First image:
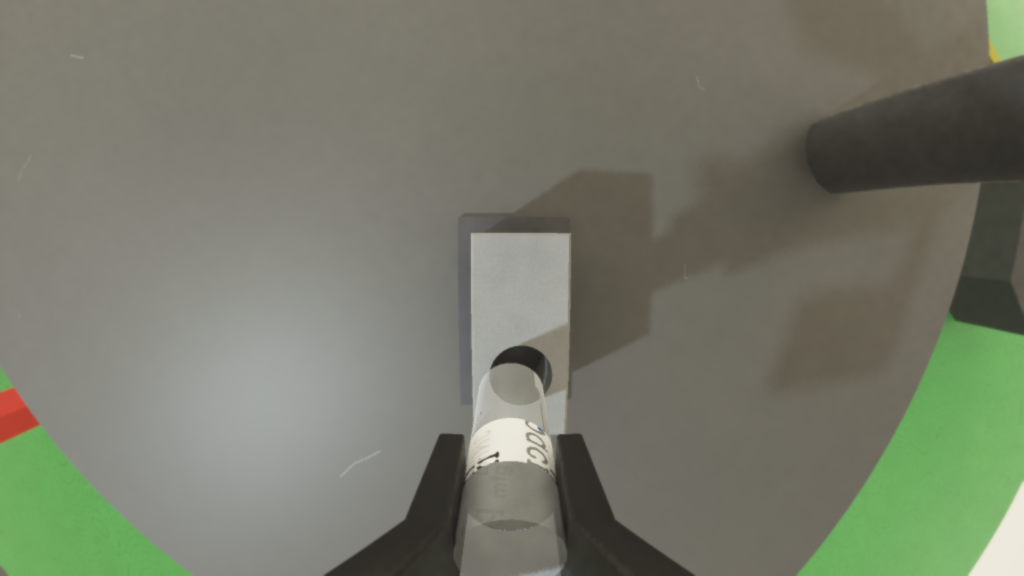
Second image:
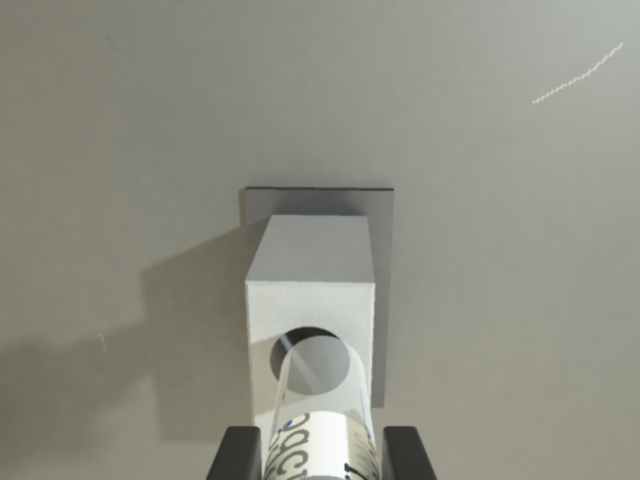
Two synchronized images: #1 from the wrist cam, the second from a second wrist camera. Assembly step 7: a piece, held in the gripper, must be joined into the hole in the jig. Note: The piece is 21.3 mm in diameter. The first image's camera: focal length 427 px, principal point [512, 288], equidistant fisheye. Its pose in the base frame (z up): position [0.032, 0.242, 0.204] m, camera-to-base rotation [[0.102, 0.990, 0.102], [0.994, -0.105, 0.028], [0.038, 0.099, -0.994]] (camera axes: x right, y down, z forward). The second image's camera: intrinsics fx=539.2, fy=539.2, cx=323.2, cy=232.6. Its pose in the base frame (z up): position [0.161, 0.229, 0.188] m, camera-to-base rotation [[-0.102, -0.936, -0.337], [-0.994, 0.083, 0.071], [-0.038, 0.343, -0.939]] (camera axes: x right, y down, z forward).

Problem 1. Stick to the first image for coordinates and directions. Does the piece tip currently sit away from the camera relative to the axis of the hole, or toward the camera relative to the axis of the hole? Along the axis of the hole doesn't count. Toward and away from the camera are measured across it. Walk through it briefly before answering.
The first image: tip at [511, 391], hole at [520, 376]
The second image: tip at [322, 372], hole at [309, 361]
Let g be the gap along the axis, d the offset away from the first image's camera, and s the offset to the right in the first image
s ≈ -4.1 mm
In the first image it looks 4.4 mm out along the axis: 0.31 g + 0.95 d + 0.04 s = 4.4
In the second image it looks 2.4 mm out along the axis: 0.55 g - 0.81 d + 0.2 s = 2.4
Solving: g = 8.7 mm, d = 2.0 mm
So: away
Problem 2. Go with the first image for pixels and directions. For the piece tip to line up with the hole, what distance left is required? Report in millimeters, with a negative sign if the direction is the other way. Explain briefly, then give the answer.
Tip at [511, 391], hole at [520, 376]
Gap along the axis ≈ 8.7 mm
Pushed straight in, it lands at [510, 383]
Its miss has a component of 11.7 px left
Scale that way ≈ 2.84 px/mm
Offset = 11.7 / 2.84 = 4.1 mm
So: -4.1
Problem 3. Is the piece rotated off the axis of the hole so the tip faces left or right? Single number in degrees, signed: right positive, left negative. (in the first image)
3
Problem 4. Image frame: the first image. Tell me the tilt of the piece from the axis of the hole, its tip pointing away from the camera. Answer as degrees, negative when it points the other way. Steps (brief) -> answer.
Tip at [511, 391]
50 mm back along its center line: [510, 486]
If it were straight, that would be at [519, 464]
The difference has a component of 21.9 px away from the camera
At about 3.69 px/mm, that's 21.9 / 3.69 = 5.9 mm
Its back end leans asin(5.9 / 50) = 7° that way, so its tip points toward the camera
So: -7
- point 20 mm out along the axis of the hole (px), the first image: [524, 395]
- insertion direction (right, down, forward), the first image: [-0.04, -0.10, 0.99]
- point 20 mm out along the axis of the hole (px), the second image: [304, 408]
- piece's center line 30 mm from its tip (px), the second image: [321, 442]
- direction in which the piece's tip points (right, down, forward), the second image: [0.00, -0.22, 0.97]
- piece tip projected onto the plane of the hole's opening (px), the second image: [323, 354]
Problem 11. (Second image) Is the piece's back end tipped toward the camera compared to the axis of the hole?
yes
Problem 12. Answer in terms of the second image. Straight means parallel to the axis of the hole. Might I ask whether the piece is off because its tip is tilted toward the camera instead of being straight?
No
